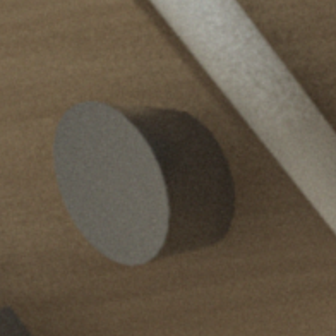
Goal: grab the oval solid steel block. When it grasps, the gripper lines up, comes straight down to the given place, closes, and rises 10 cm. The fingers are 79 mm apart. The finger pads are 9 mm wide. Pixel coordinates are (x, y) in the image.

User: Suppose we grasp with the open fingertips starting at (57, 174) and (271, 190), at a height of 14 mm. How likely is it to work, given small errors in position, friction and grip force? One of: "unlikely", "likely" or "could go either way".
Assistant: likely
